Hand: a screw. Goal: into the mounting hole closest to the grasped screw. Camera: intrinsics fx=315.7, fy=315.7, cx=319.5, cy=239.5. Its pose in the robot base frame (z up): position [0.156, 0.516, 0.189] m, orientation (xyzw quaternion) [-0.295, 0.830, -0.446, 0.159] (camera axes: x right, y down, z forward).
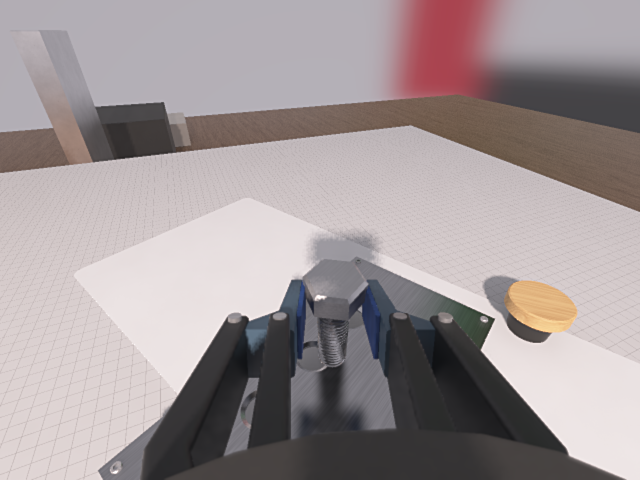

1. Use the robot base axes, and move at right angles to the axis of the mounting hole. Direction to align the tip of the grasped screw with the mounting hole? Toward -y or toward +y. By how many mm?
5.0 mm +y

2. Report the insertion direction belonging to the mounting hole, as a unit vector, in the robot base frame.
[0.00, 0.00, -1.00]

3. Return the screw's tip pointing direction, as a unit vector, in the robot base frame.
[0.07, -0.09, -0.99]

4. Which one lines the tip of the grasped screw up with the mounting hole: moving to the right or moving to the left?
left

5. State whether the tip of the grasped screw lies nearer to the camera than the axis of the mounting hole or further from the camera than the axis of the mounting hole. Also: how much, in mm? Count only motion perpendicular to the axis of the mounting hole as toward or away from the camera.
2.0 mm nearer

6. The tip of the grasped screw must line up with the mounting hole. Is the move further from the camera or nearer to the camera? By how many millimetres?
2.0 mm further

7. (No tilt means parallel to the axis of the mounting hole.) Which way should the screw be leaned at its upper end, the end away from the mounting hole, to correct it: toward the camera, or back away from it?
Back away from it

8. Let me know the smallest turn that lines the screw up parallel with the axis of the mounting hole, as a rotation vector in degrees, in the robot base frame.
[5, 4, 0]
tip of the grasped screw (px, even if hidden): (331, 354)
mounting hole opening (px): (313, 355)
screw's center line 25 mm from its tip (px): (333, 328)
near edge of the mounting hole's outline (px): (312, 369)
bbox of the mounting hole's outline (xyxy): [298, 343, 327, 369]
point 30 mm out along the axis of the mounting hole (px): (312, 319)
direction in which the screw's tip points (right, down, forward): [0.00, 0.77, 0.64]
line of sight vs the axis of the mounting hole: 36°
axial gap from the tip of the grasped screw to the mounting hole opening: 4.0 mm
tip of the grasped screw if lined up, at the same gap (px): (313, 351)
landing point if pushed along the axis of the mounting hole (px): (331, 359)
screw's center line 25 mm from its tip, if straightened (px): (332, 323)
